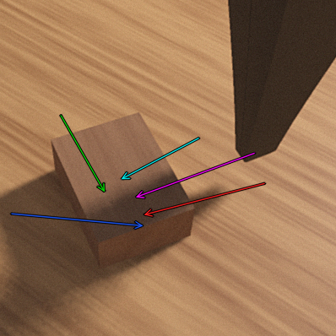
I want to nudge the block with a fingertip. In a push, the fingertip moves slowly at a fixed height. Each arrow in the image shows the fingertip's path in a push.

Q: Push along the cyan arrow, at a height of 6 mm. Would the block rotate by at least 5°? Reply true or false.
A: true
